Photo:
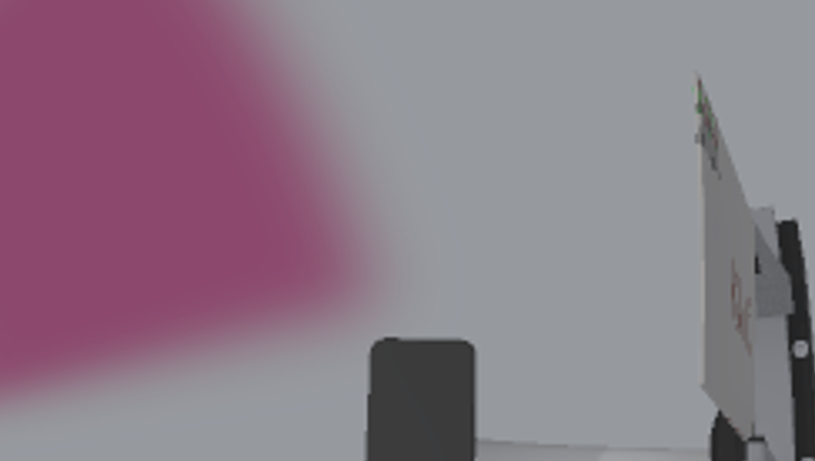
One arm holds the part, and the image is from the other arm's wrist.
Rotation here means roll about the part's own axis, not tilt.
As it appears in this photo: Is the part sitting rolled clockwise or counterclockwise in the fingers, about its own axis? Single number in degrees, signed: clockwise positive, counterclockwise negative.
5
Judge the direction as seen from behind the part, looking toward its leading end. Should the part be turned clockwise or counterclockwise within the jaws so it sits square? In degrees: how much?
Clockwise, 5 degrees
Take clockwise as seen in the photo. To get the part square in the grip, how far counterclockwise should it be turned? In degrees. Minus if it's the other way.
5
